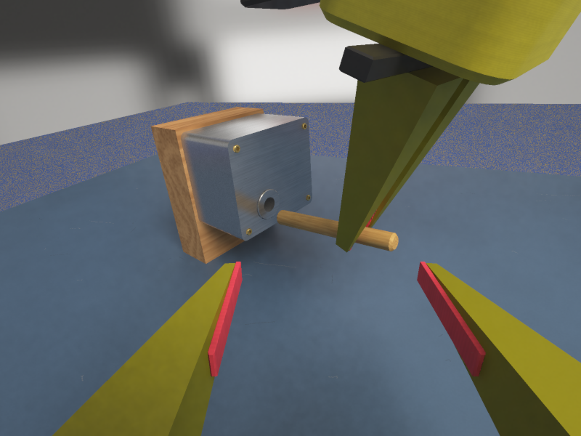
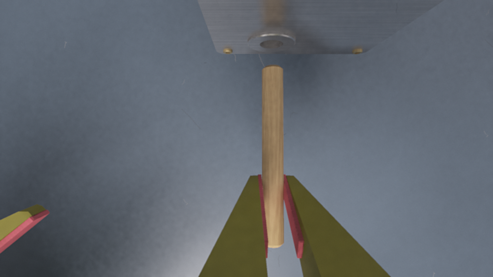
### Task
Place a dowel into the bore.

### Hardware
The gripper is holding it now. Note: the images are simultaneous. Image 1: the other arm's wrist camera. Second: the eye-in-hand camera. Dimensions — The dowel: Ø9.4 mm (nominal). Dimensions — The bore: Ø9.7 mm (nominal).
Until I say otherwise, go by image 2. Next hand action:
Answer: Swing the dowel's rear end 5° away from the viewer, pivoting on its tip. Move the dowel 1 mm to the left and 7 mm toward the viewer. Then push it straight in.
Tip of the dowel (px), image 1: (280, 216)
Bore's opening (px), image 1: (269, 204)
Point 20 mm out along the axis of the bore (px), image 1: (293, 211)
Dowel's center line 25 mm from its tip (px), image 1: (311, 223)
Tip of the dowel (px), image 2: (272, 67)
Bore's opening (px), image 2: (271, 44)
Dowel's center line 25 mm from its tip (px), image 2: (272, 122)
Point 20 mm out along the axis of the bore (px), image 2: (271, 92)
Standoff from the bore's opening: 8 mm
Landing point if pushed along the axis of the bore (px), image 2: (272, 50)
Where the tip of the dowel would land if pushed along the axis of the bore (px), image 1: (271, 214)
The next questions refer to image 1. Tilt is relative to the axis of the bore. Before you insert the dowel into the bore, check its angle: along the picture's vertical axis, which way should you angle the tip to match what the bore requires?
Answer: Up
